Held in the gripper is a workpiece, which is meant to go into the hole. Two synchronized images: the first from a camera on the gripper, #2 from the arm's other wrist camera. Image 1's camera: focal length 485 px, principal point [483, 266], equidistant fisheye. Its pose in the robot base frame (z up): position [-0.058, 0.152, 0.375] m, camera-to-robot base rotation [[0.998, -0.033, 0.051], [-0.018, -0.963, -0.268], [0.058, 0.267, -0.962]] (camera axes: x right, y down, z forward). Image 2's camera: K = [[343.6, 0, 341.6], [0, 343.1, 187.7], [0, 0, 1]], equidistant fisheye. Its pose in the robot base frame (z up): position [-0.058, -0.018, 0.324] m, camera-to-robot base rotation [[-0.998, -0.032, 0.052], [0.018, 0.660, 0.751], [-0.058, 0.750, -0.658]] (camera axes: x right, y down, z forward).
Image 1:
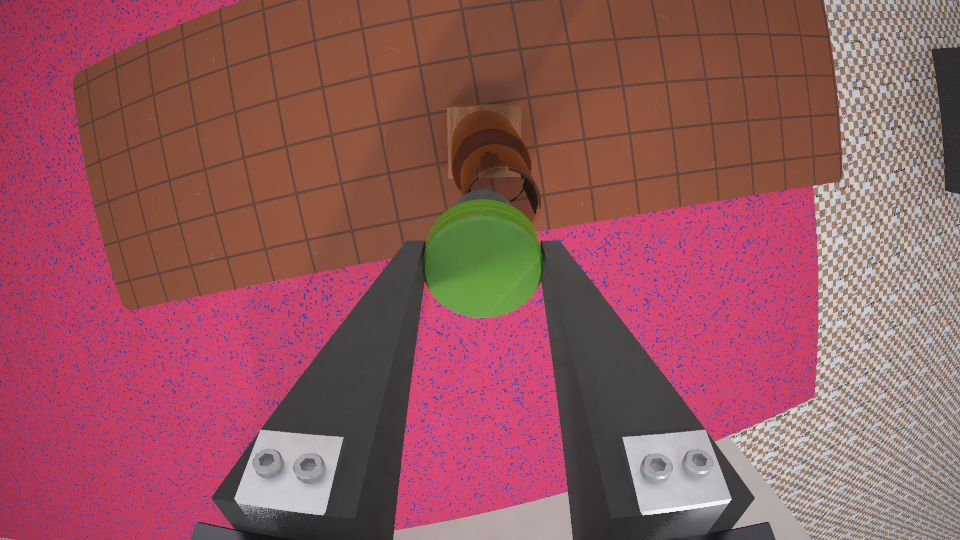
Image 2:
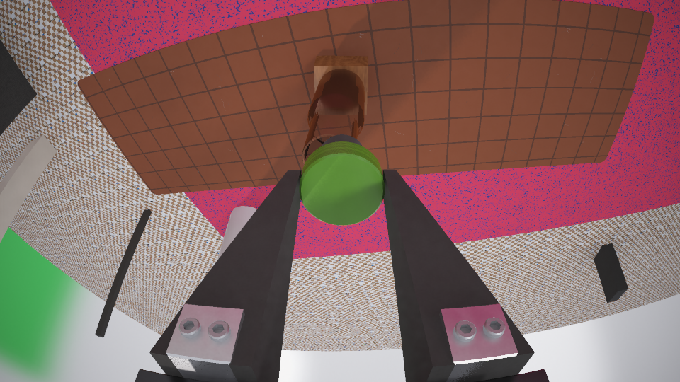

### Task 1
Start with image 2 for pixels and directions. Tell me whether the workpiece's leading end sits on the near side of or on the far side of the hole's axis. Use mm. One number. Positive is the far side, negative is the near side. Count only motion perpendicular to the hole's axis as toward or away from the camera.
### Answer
-5.8

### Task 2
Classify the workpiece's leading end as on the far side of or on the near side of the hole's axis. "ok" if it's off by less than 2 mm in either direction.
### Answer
Near side

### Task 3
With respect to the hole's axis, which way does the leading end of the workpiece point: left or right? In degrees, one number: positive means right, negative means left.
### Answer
-3

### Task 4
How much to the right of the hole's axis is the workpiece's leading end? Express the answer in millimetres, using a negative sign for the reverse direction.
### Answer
7.4

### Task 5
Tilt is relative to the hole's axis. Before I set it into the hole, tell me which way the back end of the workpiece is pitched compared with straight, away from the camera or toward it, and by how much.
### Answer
Toward the camera by 5°

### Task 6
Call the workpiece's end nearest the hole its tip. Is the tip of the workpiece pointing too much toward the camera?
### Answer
No

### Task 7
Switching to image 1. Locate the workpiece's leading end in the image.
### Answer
[483, 218]

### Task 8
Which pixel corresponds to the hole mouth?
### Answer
[502, 204]

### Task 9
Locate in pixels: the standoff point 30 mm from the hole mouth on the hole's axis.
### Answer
[510, 233]

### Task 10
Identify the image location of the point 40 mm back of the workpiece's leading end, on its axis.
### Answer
[483, 271]

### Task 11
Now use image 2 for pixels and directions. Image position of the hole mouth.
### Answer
[328, 158]

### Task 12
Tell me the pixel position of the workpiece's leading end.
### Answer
[342, 154]

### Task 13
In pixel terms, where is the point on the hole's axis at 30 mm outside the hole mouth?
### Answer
[323, 189]

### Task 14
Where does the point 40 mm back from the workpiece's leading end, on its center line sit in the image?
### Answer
[342, 192]

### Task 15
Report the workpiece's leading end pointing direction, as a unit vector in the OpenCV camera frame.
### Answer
[0.00, -0.53, 0.85]

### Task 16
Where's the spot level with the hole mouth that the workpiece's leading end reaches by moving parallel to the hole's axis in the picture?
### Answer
[342, 152]

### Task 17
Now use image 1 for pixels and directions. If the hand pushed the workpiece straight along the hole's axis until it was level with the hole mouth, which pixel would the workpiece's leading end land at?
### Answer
[482, 215]
